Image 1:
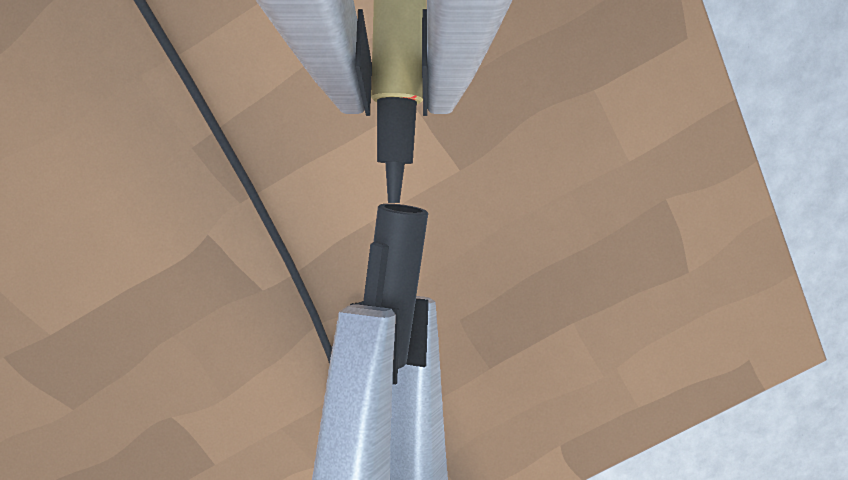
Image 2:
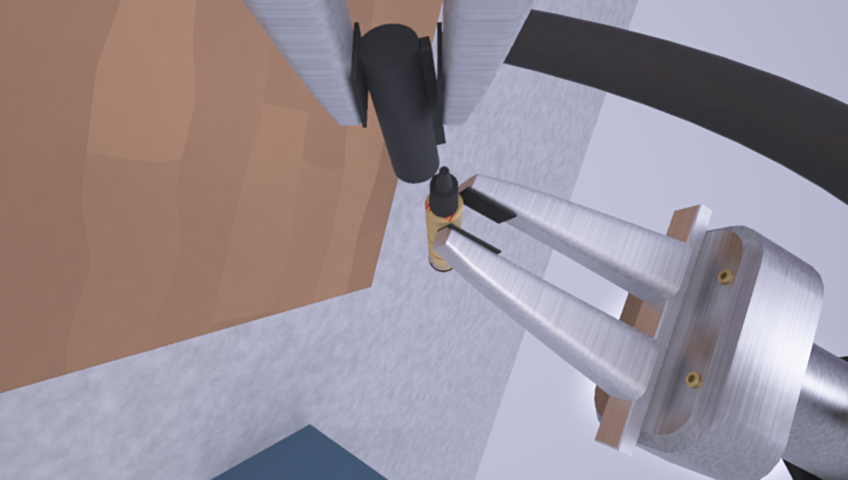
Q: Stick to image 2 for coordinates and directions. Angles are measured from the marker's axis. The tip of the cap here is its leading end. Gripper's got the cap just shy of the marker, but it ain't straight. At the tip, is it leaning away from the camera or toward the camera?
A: Toward
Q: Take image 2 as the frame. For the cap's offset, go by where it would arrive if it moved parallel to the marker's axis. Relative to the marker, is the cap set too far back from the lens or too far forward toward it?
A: Too far back from the lens, 1.6 mm.
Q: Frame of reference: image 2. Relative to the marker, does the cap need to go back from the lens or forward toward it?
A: Forward toward the lens, 1.6 mm.
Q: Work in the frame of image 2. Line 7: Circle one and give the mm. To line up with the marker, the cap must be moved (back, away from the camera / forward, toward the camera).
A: Forward, toward the camera, 1.6 mm
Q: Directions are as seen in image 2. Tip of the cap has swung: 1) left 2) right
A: 2
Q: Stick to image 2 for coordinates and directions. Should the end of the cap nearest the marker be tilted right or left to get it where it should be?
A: left
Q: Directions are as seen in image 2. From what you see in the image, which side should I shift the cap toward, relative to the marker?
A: The right
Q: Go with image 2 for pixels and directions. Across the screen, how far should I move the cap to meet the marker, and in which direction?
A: 7.3 mm to the right
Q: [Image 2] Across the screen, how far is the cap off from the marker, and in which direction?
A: 7.3 mm to the left
